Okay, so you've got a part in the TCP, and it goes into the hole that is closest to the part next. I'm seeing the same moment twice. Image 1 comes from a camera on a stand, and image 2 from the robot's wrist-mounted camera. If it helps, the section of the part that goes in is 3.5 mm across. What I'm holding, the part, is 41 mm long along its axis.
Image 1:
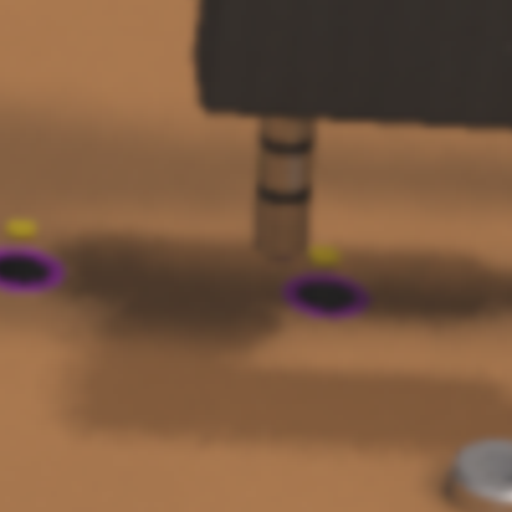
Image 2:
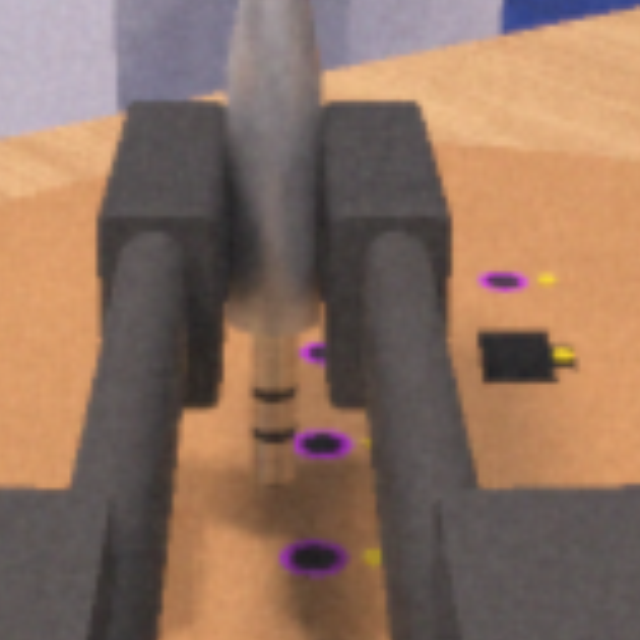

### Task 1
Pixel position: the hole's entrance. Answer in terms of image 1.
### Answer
[326, 296]
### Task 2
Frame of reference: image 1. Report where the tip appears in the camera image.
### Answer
[279, 250]
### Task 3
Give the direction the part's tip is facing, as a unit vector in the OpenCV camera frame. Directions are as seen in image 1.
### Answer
[0.02, 0.86, 0.51]
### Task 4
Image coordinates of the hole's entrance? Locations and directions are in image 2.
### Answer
[314, 558]
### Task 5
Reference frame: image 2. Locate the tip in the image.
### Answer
[273, 480]
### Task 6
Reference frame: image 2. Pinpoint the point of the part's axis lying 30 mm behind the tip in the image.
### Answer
[274, 119]
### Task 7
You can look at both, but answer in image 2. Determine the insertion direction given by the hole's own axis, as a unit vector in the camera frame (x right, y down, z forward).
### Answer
[0.00, 0.95, 0.30]
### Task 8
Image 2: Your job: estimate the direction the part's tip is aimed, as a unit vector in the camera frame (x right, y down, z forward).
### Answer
[0.00, 0.97, 0.25]
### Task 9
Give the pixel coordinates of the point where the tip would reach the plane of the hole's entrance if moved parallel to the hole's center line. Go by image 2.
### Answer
[273, 534]
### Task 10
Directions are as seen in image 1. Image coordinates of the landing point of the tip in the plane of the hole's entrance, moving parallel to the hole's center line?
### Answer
[270, 319]
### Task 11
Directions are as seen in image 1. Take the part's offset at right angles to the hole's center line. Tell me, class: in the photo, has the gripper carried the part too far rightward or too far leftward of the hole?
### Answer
It has carried it too far leftward.
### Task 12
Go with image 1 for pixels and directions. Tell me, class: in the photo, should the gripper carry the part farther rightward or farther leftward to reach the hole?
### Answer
It should carry it farther rightward.
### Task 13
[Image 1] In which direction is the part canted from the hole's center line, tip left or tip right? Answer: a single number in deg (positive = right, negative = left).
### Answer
3.0
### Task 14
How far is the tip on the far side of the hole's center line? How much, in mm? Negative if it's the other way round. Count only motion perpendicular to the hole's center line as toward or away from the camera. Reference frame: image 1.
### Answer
-3.7
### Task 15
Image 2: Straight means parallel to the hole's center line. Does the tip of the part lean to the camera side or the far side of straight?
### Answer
It leans to the camera side, by 3.1°.
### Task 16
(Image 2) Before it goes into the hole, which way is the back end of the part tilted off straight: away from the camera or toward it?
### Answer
The back end is tilted 3.1° away from the camera.
